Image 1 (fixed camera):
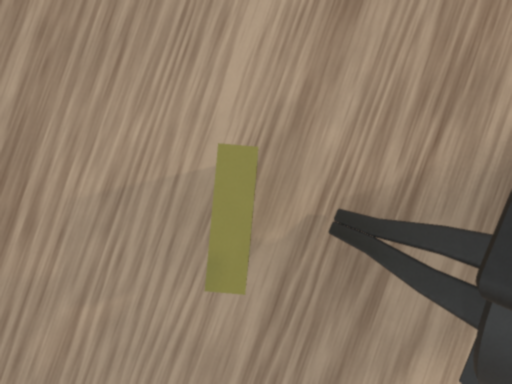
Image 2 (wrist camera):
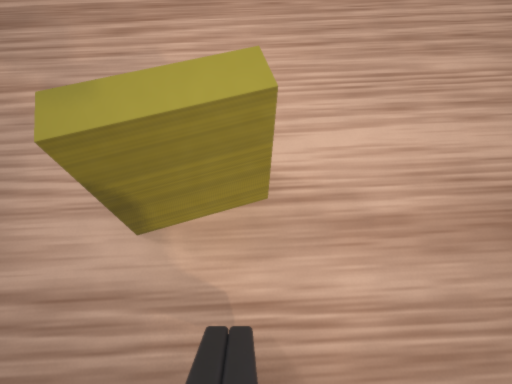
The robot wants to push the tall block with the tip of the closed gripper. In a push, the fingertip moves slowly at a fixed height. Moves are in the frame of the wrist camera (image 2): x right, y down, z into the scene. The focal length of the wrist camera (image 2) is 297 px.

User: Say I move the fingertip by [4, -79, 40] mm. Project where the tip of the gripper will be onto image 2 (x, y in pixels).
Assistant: [242, 149]

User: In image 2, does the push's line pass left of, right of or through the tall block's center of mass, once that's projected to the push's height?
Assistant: Right of it

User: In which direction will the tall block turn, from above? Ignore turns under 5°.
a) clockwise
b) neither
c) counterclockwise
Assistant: c
